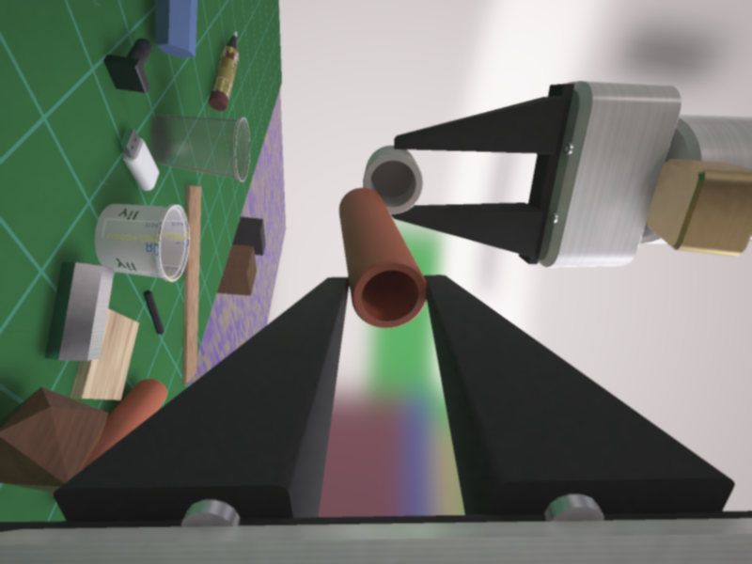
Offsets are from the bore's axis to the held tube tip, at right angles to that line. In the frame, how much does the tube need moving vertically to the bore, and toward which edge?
10.6 mm, toward the top edge

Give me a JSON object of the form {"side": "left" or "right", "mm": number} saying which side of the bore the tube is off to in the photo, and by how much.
{"side": "left", "mm": 14.3}

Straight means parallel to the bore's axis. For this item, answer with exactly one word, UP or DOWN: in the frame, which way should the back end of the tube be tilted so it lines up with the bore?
UP

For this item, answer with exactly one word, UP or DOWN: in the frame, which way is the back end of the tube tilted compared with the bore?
DOWN

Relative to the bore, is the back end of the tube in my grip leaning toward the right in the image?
Yes

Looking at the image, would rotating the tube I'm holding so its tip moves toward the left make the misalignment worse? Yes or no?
Yes
